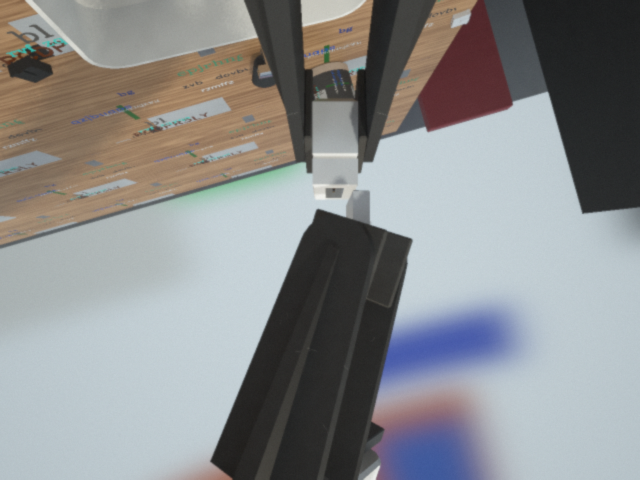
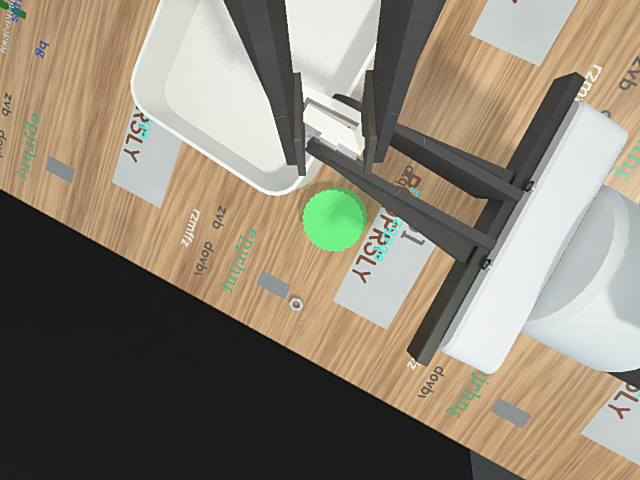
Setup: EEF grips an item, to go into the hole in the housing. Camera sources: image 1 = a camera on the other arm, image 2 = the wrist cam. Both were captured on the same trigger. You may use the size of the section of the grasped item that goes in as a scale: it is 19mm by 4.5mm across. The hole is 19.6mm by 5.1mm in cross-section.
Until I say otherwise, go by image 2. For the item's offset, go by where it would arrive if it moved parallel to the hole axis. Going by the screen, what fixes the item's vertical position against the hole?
Bring it higher

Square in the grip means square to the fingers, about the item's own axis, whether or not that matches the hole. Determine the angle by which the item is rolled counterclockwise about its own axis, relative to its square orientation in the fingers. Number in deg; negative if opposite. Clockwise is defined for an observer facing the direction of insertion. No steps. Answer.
-32

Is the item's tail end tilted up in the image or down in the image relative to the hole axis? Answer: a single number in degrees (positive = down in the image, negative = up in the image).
2

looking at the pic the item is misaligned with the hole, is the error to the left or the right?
to the right

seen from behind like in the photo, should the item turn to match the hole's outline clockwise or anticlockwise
anticlockwise

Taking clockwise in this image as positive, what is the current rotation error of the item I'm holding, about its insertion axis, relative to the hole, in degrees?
+3°

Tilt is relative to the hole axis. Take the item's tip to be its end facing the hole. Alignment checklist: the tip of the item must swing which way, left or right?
right
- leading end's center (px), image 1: (357, 197)
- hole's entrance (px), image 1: (334, 193)
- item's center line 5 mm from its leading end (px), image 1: (357, 215)
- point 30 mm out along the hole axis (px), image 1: (334, 295)
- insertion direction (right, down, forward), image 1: [0.00, -1.00, 0.03]
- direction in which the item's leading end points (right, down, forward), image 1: [0.00, -0.99, 0.11]
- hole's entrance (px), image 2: (329, 116)
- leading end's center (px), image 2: (333, 139)
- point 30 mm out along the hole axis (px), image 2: (322, 86)
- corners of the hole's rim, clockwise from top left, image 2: (307, 96), (359, 123), (352, 137), (300, 110)
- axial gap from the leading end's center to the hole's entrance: 2.0 mm
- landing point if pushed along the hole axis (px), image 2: (333, 141)
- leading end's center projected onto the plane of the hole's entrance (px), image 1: (357, 190)

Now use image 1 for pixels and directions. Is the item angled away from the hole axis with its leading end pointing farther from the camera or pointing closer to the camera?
farther
